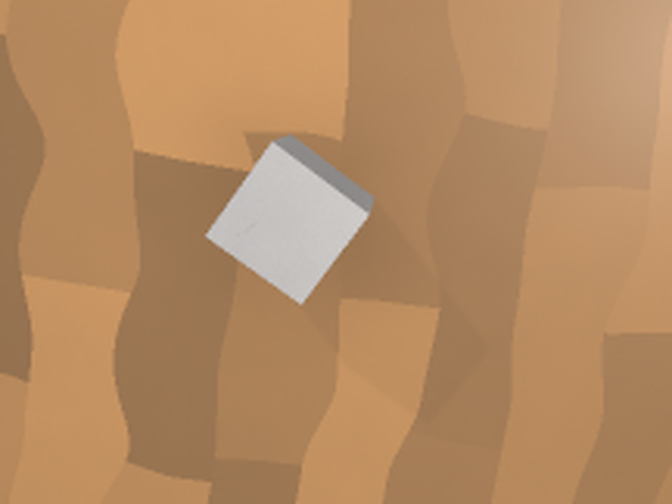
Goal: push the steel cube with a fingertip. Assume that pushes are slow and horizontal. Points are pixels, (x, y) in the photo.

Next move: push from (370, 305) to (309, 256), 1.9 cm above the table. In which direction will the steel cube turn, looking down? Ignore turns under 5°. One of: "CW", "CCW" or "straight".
CW

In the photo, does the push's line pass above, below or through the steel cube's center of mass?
Below it
